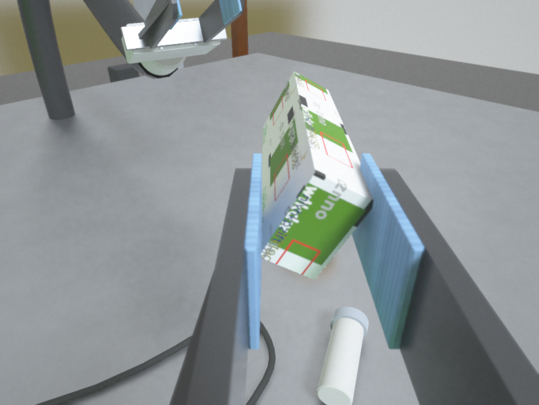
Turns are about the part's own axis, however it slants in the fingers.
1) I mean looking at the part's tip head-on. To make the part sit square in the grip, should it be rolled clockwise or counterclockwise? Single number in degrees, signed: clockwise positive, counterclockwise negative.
28
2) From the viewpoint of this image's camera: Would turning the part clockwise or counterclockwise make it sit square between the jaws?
counterclockwise
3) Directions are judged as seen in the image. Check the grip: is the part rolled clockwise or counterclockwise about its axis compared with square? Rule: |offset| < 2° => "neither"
clockwise
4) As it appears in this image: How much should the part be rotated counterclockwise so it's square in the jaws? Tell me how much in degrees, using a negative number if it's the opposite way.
28
